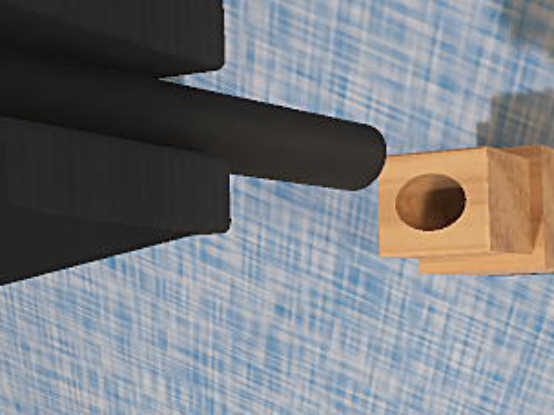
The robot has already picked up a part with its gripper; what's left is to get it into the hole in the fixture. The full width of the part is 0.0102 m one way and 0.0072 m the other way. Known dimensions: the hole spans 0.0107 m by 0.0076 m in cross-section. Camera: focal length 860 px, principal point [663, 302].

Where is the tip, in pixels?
[356, 157]

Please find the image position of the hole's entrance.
[430, 202]

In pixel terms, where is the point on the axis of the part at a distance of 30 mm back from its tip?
[27, 99]

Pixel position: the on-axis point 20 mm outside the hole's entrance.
[329, 184]

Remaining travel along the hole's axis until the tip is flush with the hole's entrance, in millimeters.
20.9 mm

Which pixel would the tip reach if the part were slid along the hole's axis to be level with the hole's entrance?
[458, 181]

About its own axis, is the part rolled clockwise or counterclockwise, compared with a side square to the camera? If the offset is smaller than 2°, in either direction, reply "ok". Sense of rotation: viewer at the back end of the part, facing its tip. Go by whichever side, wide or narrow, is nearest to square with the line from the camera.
counterclockwise

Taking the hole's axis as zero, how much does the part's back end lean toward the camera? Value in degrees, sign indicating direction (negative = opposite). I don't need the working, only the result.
-17.8

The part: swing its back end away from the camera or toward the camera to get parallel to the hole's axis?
toward

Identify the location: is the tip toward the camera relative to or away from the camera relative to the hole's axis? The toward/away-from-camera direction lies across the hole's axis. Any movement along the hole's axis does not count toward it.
toward

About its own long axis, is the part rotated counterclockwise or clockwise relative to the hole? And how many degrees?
0.0°

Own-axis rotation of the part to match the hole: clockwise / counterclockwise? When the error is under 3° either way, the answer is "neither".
neither

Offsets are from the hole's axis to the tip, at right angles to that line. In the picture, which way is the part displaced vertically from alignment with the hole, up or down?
Up

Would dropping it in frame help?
Yes

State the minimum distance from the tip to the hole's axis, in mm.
5.0 mm

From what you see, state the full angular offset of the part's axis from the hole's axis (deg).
17.9°
